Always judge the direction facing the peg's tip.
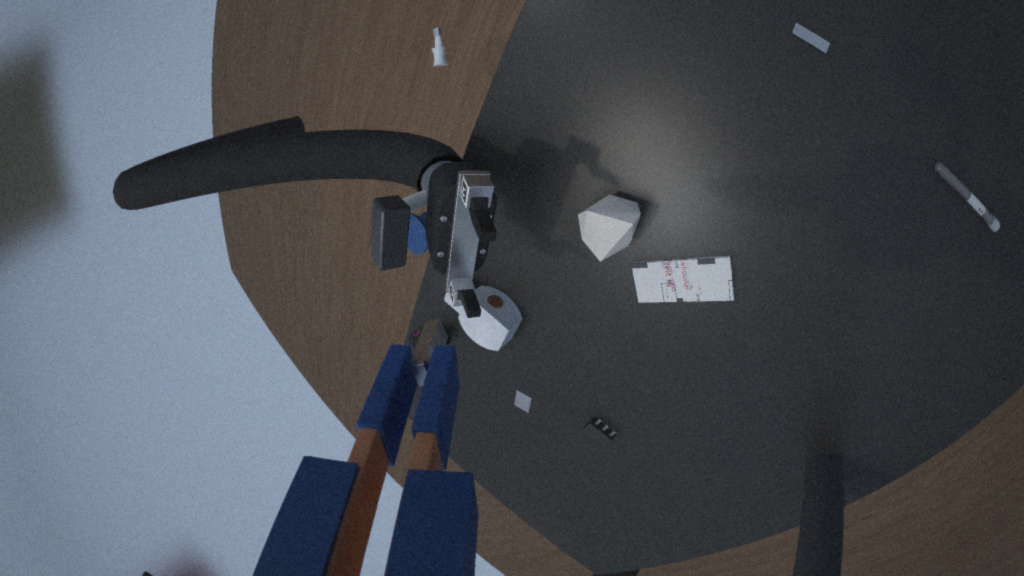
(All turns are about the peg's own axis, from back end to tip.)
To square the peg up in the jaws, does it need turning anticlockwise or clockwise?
Anticlockwise

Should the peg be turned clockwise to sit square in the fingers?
No
